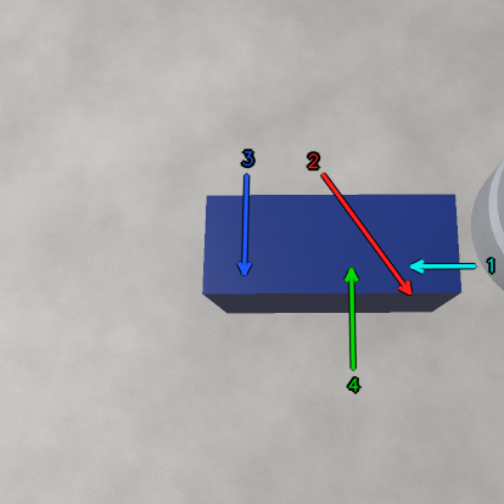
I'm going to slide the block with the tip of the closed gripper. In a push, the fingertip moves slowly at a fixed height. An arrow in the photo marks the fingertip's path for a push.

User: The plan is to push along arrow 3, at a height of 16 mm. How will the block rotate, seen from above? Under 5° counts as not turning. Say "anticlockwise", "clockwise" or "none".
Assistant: anticlockwise

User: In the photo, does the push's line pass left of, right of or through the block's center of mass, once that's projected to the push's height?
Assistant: Left of it

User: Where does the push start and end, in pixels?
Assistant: From (246, 175) to (244, 273)
